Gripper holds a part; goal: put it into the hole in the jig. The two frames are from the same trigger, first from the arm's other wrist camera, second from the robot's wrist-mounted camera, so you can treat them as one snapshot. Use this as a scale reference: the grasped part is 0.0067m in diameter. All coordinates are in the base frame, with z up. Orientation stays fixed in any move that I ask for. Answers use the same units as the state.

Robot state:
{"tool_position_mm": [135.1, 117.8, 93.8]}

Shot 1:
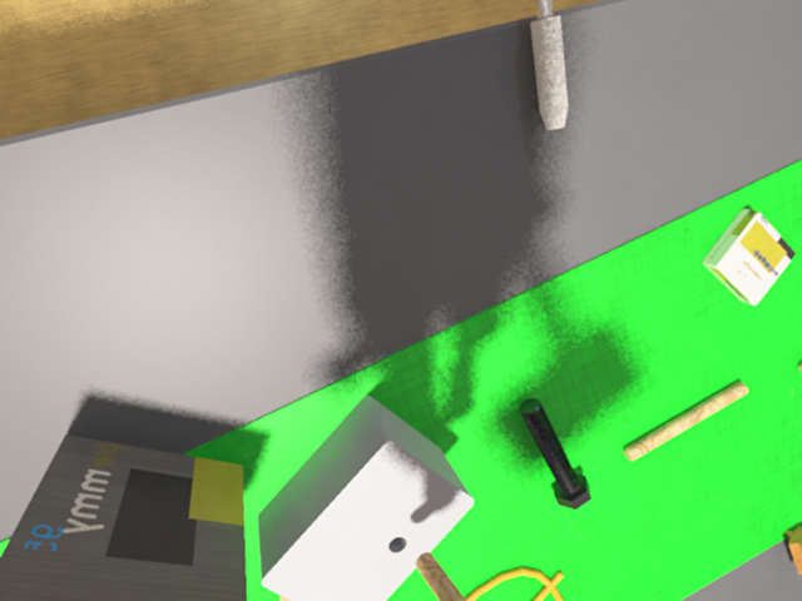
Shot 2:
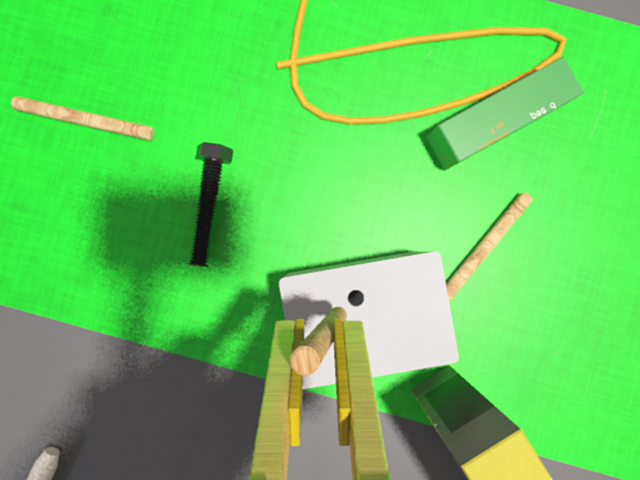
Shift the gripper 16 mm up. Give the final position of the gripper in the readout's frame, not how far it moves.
[135.1, 117.8, 109.8]
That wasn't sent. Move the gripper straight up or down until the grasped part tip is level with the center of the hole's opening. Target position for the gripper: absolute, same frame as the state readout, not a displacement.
[135.1, 117.8, 75.4]
